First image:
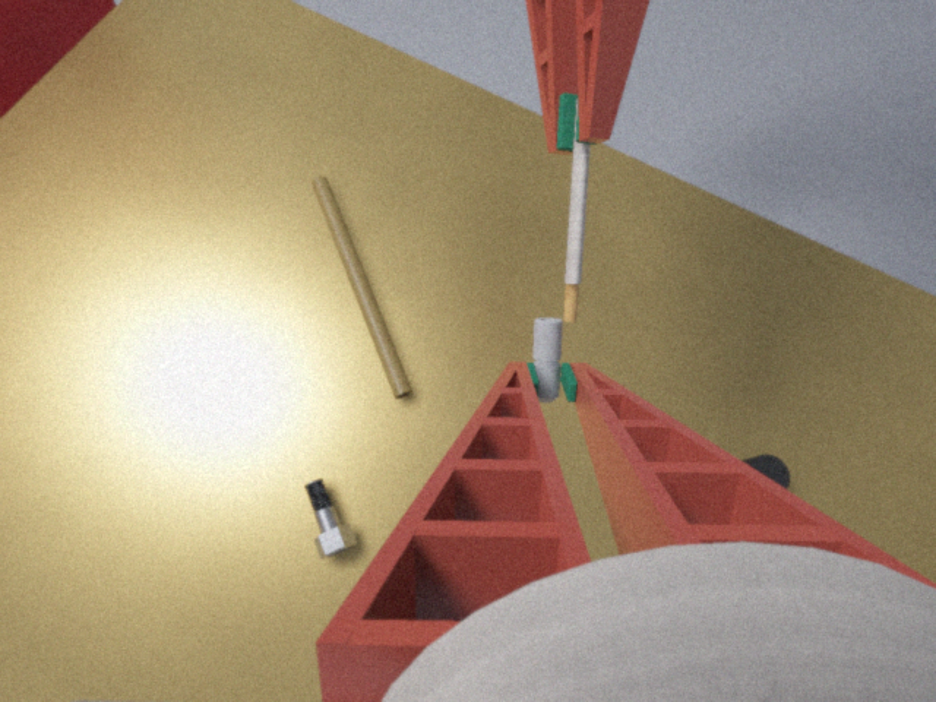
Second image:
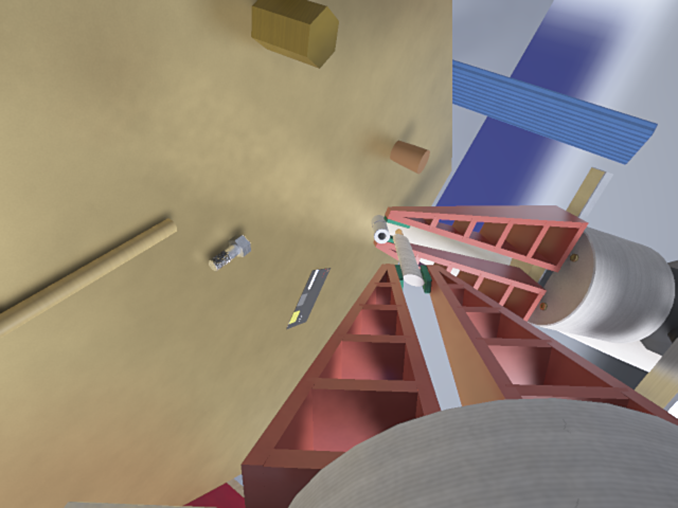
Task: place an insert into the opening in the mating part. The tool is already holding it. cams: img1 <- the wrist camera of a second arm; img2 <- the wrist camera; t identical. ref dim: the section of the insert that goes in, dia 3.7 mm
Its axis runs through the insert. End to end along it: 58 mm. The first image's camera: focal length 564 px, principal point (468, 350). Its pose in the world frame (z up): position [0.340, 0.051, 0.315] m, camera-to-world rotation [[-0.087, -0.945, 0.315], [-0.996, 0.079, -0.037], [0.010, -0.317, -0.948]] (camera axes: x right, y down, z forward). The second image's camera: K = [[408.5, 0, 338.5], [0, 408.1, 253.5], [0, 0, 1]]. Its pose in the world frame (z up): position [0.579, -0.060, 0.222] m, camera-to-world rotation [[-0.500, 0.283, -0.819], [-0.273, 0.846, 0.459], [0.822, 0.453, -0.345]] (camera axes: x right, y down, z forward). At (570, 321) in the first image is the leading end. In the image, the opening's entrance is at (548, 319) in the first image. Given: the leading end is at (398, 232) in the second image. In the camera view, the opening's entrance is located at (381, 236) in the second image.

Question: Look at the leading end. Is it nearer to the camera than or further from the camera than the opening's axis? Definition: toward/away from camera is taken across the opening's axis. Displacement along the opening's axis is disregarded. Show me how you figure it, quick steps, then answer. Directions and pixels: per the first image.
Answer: The first image: leading end at (570, 321), opening at (548, 319)
The second image: leading end at (398, 232), opening at (381, 236)
Let g be the gap along the axis, d the offset away from the first image's camera, and s the offset to the right in the first image
s ≈ 6.1 mm
In the first image it looks -0.3 mm out along the axis: 0.99 g + 0.13 d = -0.3
In the second image it looks 8.6 mm across the axis (right is positive): -0.73 d + 0.68 s = 8.6
Solving: g = 0.5 mm, d = -6.1 mm
Final answer: nearer

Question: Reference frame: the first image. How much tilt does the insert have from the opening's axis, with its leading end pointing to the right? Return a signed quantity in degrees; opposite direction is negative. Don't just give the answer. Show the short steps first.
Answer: Leading end at (570, 321)
30 mm back along its center line: (577, 209)
If it were straight, that would be at (575, 209)
The difference has a component of 2.4 px to the right
At about 3.83 px/mm, that's 2.4 / 3.83 = 0.6 mm
Its rear end leans asin(0.6 / 30) = 1° that way, so its leading end points to the left
Final answer: -1

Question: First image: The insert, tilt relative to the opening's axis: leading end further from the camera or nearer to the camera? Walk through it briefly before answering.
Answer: If it were straight, the insert would be seen about 83° from end-on
It's seen about 85° from end-on
Its rear end leans 85 - 83 = 2° further from the camera, so its leading end points nearer to the camera
Final answer: nearer

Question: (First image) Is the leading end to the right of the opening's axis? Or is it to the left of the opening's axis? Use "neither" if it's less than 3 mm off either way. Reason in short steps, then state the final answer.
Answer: Leading end at (570, 321), opening at (548, 319)
Gap along the axis ≈ 0.5 mm
Pushed straight in, it lands at (570, 323)
Its miss has a component of 21.8 px to the right
Scale that way ≈ 3.61 px/mm
Offset = 21.8 / 3.61 = 6.0 mm
Final answer: right
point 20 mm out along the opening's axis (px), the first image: (551, 248)
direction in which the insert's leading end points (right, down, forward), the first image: [-0.04, 0.99, 0.14]
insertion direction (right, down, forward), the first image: [-0.01, 0.98, 0.18]
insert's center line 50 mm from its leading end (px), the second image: (411, 271)
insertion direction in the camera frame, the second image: [0.01, -0.40, 0.92]
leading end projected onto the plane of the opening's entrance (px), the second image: (398, 231)

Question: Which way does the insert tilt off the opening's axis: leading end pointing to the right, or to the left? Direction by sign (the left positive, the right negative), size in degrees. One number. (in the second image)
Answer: -1

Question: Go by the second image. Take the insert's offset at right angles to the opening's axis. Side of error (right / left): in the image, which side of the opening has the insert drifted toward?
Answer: Right

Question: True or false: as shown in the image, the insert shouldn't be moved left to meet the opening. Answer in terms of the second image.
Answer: False
